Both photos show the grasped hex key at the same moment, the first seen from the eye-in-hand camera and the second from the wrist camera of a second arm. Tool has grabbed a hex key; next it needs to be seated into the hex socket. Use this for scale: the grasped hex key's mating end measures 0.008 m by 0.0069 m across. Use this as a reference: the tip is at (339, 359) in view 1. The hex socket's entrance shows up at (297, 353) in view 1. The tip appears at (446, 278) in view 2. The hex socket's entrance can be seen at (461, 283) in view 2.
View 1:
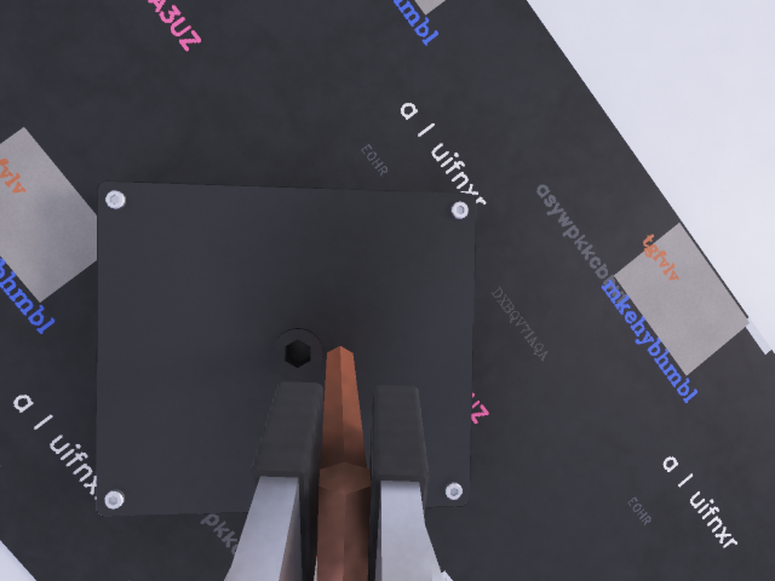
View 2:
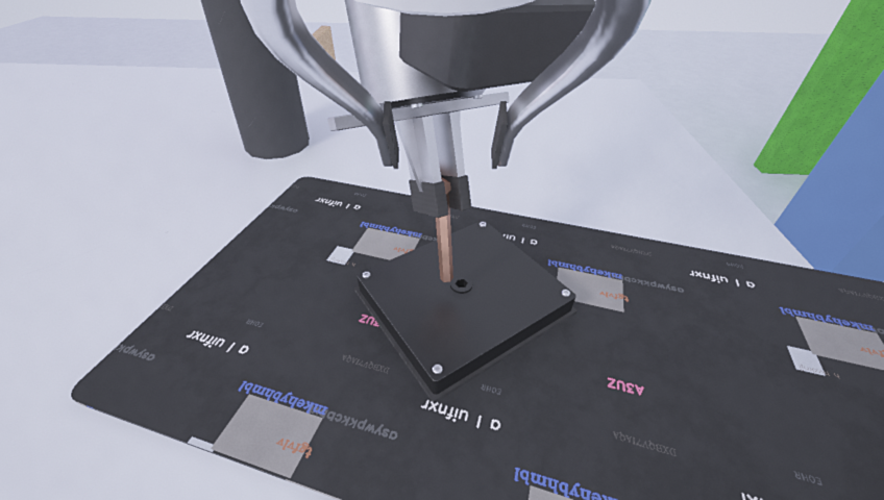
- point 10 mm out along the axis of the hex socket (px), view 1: (295, 360)
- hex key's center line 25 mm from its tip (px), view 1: (340, 395)
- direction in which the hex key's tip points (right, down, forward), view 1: [-0.08, -0.16, 0.98]
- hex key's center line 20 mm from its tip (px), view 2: (445, 252)
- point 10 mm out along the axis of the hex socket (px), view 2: (462, 272)
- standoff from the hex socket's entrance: 11.3 mm
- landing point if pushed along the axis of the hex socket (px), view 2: (446, 291)
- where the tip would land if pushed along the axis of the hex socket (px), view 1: (339, 352)

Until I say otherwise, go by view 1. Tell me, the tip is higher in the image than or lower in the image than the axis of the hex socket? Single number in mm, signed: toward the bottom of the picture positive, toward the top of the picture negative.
-0.1

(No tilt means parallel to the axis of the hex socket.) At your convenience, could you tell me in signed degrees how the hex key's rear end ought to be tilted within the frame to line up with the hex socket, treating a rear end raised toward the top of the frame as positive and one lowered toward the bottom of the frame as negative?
+7°

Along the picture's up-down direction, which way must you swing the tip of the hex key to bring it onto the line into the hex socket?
Downward
